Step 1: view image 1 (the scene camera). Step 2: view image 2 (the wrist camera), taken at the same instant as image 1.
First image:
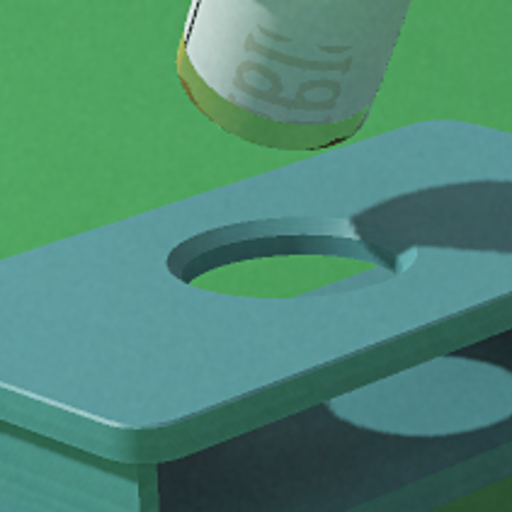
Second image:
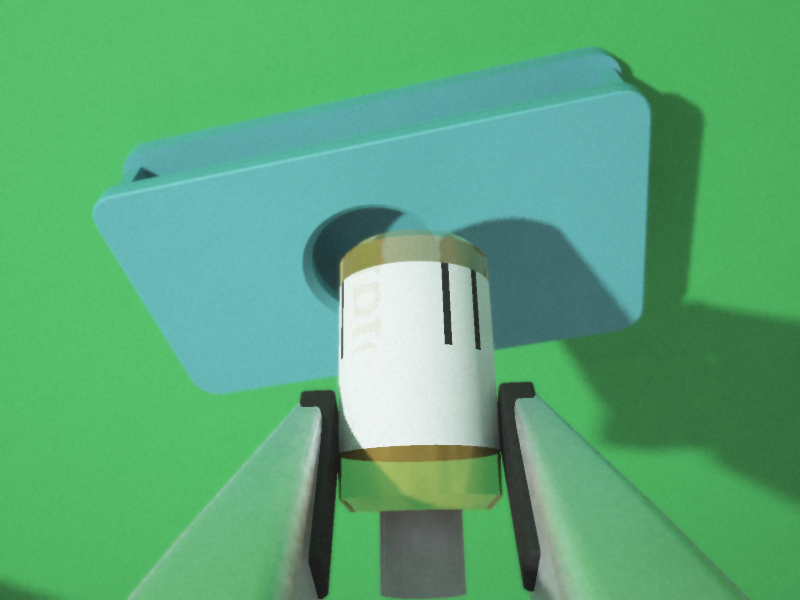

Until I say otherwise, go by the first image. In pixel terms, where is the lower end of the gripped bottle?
[271, 90]

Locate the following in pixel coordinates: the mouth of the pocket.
[291, 256]

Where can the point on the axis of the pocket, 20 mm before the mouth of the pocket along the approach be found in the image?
[285, 105]

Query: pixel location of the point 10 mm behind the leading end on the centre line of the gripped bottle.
[290, 33]

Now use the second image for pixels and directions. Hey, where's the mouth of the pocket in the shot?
[376, 267]

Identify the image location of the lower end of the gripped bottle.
[413, 256]

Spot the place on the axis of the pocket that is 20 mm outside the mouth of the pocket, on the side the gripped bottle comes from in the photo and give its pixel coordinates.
[374, 329]

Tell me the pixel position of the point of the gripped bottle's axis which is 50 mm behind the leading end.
[421, 551]

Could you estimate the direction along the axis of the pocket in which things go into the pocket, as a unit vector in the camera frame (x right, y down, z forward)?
[-0.01, -0.64, 0.77]

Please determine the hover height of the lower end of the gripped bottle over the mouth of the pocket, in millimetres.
17 mm

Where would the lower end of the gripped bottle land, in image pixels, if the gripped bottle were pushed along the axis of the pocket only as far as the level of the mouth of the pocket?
[410, 206]

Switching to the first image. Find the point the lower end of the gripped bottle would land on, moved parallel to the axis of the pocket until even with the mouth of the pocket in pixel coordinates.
[276, 215]

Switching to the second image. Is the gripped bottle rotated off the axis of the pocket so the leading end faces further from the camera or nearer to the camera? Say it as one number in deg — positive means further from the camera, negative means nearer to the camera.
-31

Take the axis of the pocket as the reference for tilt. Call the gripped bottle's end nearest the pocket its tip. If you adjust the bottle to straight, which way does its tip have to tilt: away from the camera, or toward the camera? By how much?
Away from the camera, 31 degrees

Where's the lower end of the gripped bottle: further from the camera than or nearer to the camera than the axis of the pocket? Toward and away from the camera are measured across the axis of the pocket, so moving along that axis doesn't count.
nearer

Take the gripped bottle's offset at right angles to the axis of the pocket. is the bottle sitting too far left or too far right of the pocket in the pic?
too far right

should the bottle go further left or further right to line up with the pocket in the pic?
further left

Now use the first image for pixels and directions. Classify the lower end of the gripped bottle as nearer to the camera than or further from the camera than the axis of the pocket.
further

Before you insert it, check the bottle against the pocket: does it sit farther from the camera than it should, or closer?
Farther
